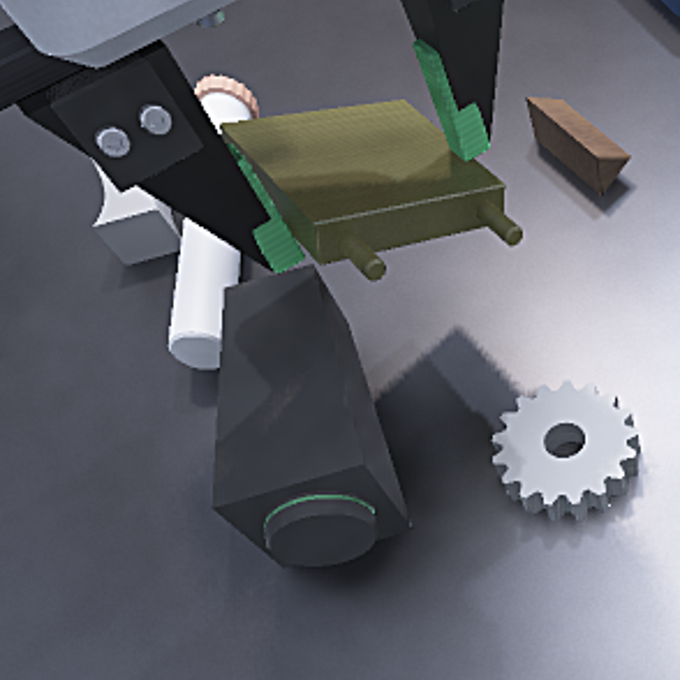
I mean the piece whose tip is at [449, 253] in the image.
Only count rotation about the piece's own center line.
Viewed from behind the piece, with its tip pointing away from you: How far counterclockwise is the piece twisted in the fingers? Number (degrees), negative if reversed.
19.8

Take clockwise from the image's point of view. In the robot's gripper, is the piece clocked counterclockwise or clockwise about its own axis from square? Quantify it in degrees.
Clockwise, 19.8°
